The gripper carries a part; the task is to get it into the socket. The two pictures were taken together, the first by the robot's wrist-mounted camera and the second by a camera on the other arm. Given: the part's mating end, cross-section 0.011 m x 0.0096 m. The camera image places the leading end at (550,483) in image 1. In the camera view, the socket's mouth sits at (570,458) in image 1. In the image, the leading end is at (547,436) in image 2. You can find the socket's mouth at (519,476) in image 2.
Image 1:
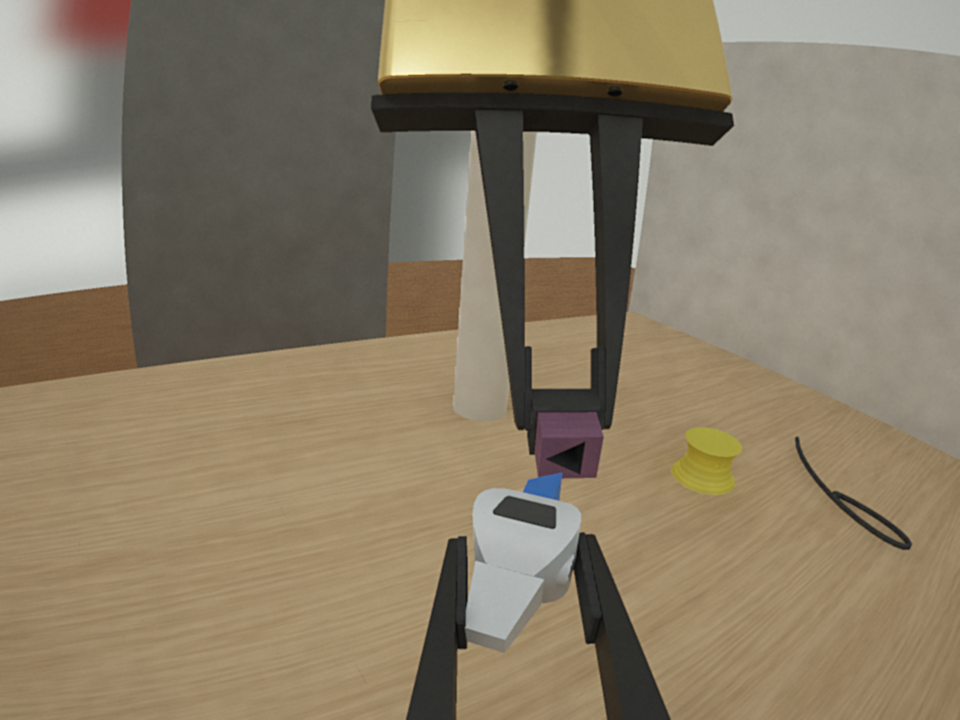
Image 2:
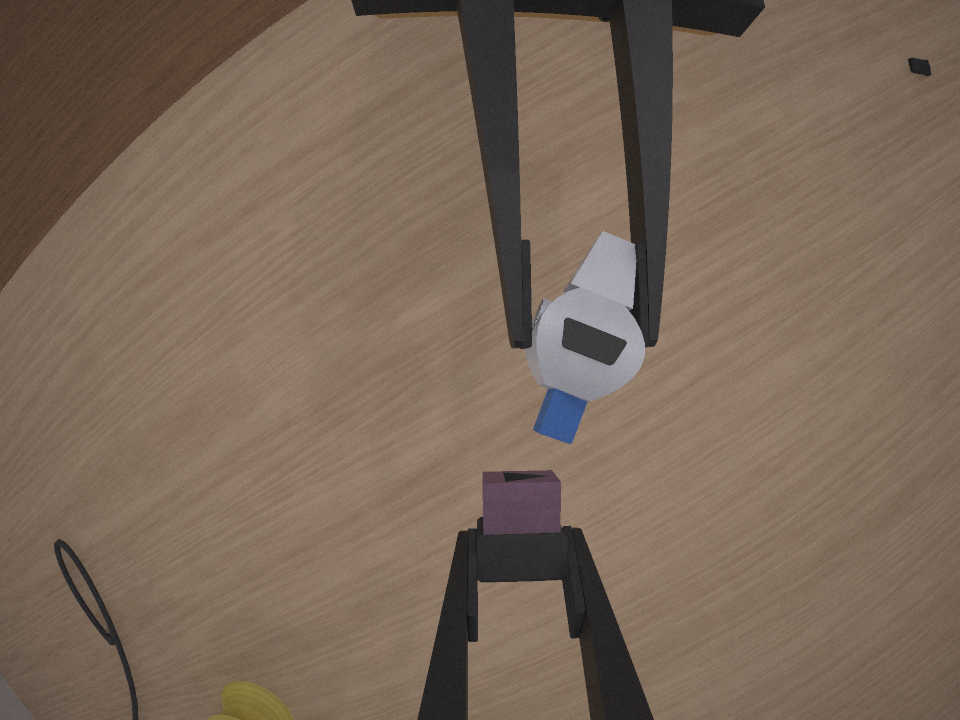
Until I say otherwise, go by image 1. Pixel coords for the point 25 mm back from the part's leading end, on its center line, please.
(523,550)
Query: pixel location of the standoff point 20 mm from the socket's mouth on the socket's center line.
(580,507)
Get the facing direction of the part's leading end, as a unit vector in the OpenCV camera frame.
[0.36, -0.49, 0.79]
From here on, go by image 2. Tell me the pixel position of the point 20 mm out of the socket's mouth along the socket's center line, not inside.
(519,394)
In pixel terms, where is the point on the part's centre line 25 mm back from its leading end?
(582,340)
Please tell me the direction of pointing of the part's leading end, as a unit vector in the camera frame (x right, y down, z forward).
[-0.35, 0.93, -0.06]
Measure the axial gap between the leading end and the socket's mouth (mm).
9.7
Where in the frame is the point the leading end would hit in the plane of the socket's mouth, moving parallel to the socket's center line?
(547,475)
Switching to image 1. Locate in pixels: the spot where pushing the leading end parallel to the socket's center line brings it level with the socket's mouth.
(546,461)
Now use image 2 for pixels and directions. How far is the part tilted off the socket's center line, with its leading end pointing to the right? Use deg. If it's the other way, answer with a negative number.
-21
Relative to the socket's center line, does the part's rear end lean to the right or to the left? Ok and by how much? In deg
21 deg right
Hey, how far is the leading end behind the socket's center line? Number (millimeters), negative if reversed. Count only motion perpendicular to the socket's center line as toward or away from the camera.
1.5
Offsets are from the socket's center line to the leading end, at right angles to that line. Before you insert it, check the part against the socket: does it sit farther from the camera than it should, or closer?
Farther
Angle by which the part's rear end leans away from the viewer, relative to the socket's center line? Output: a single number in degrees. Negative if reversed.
4
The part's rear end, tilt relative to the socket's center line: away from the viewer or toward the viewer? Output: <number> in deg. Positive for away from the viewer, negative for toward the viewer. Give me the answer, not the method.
4
